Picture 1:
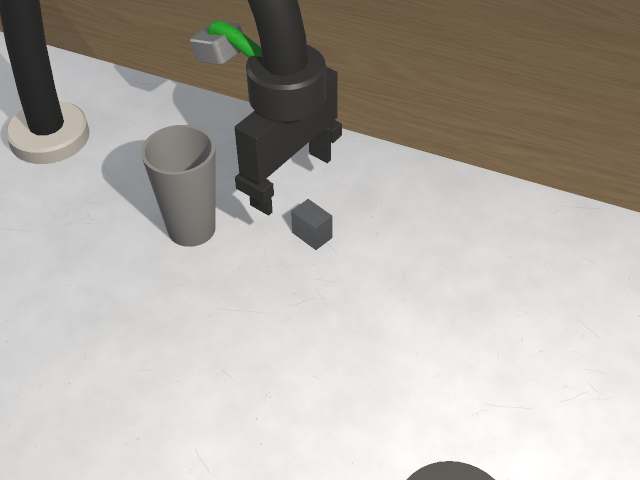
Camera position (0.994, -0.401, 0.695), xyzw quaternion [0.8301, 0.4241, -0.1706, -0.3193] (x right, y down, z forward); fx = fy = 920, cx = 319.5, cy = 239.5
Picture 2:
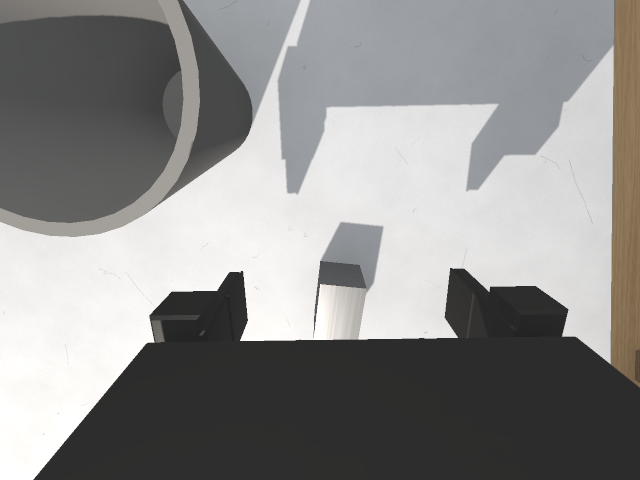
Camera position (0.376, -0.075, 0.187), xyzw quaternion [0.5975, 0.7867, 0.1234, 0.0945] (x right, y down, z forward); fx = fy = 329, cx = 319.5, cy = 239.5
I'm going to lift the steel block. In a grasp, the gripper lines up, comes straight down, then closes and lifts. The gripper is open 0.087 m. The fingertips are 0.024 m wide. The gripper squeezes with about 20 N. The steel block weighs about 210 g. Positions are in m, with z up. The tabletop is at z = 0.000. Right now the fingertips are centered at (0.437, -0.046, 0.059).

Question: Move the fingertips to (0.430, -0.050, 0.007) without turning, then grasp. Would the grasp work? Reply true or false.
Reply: false

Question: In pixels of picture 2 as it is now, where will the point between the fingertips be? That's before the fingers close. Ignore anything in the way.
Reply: (336, 241)
